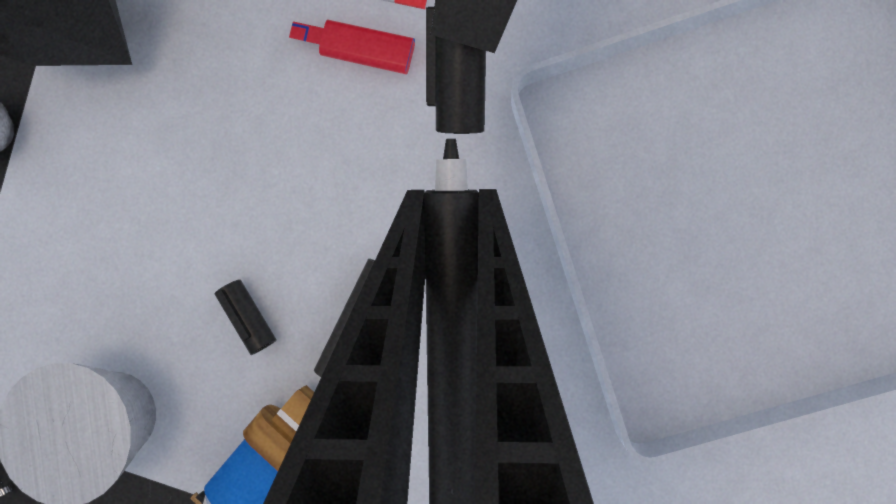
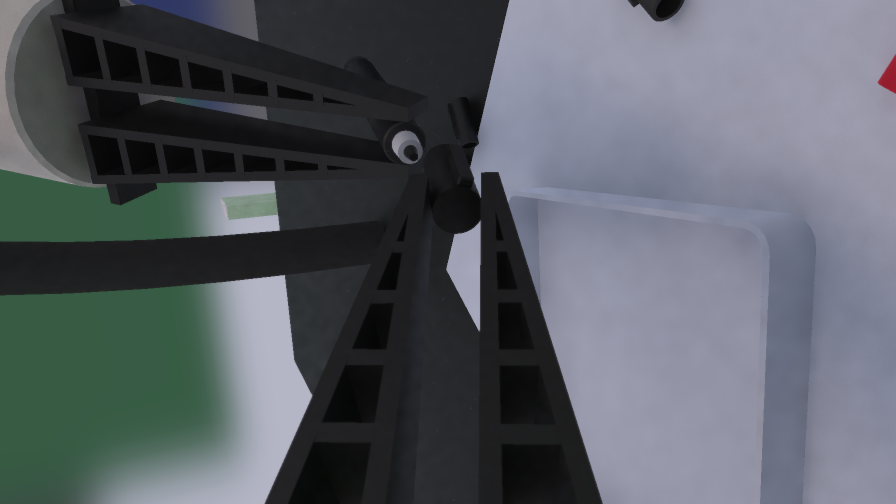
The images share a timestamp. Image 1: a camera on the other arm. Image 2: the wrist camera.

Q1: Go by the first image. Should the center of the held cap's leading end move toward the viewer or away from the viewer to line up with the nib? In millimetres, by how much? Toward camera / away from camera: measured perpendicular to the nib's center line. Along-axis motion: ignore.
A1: 9 mm toward

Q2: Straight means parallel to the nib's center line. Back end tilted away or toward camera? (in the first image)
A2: toward
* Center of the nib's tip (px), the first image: (450, 138)
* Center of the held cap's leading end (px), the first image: (460, 131)
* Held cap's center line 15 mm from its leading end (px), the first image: (460, 72)
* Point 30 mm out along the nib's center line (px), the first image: (449, 13)
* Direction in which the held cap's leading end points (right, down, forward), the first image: [0.00, 0.96, 0.28]
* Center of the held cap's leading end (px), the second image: (444, 164)
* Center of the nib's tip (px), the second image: (413, 157)
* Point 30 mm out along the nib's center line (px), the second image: (439, 196)
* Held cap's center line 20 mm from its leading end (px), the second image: (452, 192)
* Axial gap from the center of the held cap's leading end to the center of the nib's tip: 2 mm
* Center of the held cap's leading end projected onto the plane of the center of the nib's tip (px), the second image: (442, 162)
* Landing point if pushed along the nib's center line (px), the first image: (460, 140)
